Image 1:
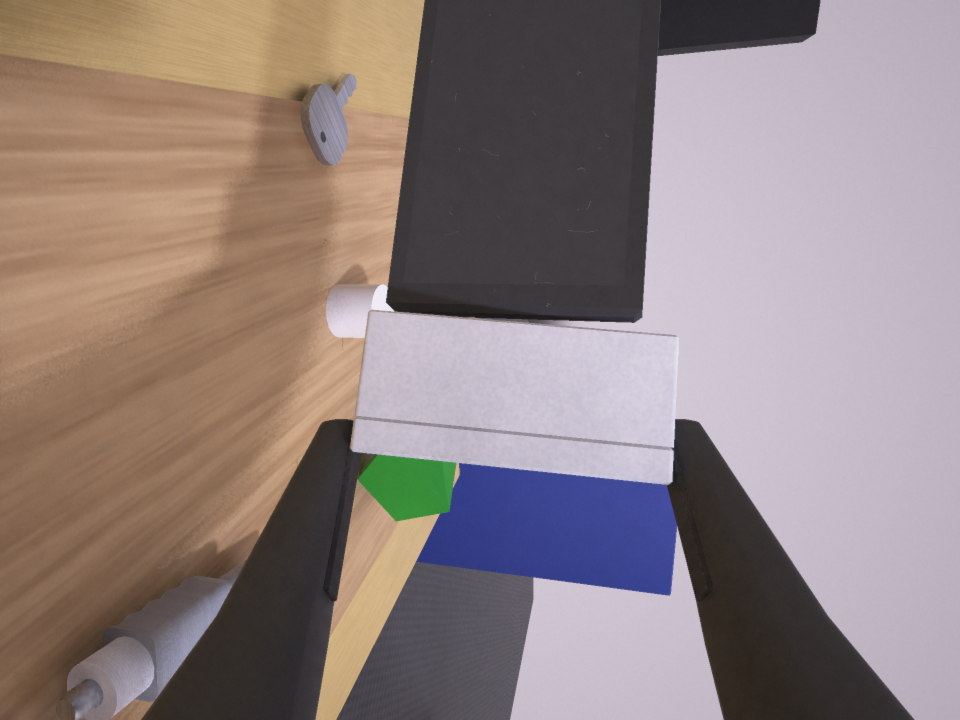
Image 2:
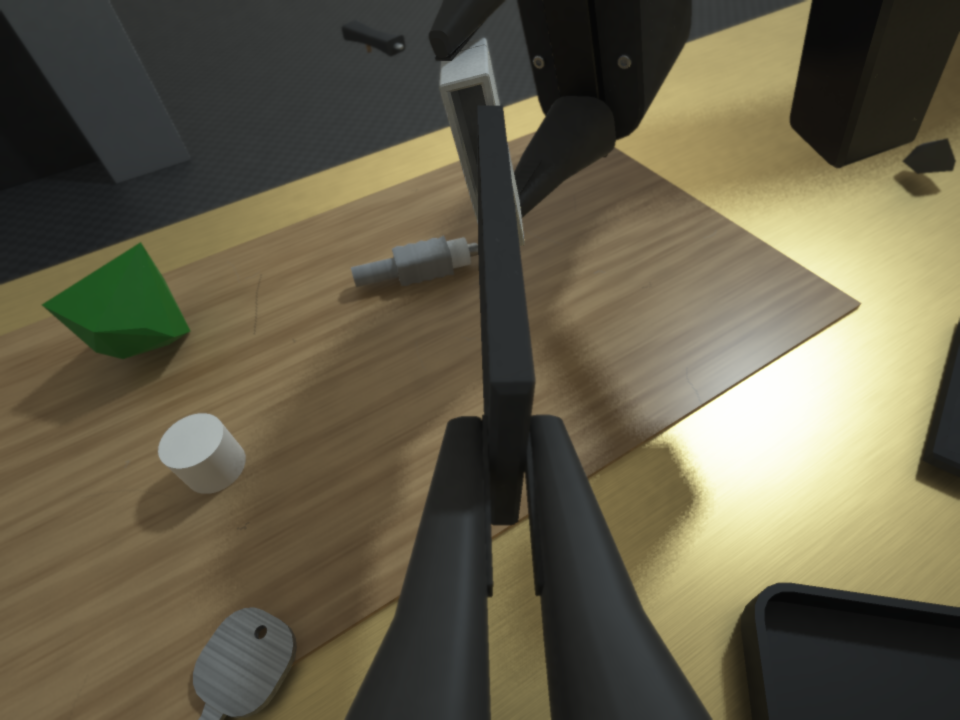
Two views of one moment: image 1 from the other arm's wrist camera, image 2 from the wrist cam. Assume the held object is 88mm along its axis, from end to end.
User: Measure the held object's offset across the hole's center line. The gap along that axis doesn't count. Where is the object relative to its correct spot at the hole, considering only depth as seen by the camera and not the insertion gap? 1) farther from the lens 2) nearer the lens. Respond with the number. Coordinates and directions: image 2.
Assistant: 1
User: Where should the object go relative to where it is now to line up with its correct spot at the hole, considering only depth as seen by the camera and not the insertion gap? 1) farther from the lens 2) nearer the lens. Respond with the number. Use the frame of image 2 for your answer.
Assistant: 2
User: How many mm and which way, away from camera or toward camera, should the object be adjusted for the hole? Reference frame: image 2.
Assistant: 2.3 mm toward the camera.
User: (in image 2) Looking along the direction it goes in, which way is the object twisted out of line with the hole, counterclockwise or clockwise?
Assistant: It's twisted 13.1° clockwise out of line.
